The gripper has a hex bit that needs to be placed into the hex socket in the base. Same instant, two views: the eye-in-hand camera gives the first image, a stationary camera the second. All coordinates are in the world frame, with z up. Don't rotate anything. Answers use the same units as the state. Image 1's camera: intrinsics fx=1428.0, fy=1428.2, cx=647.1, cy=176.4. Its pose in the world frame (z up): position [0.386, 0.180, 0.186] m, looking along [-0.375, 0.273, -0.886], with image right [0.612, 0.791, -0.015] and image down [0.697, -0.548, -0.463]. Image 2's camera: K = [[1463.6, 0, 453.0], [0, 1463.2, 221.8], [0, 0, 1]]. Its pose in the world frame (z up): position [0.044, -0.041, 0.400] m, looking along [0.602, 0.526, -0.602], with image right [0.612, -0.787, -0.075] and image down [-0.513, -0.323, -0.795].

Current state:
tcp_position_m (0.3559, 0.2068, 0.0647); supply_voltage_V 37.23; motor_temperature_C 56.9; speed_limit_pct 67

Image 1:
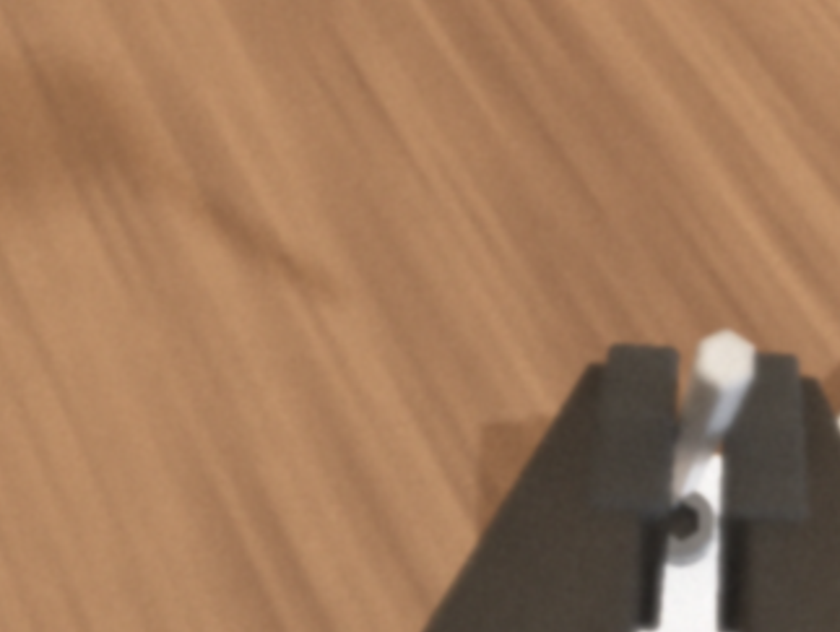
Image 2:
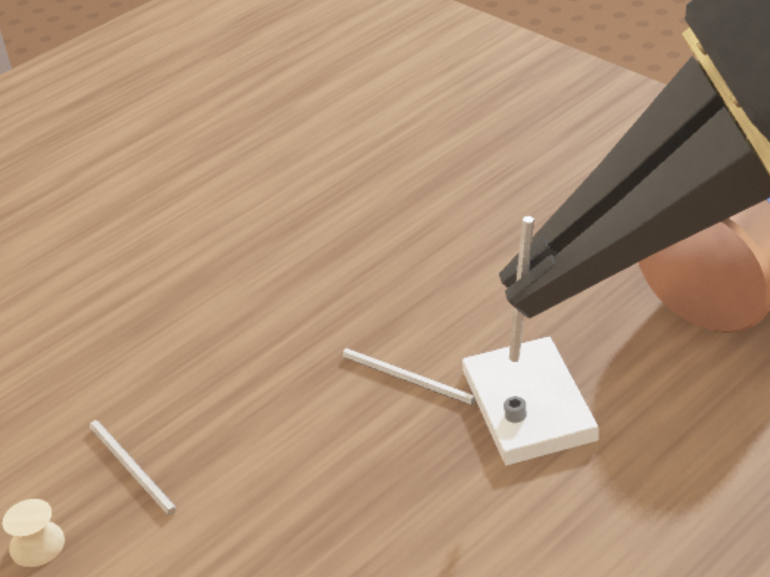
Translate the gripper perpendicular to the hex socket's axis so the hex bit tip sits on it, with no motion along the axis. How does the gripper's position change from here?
(-0.0006, 0.0006, 0.0000)
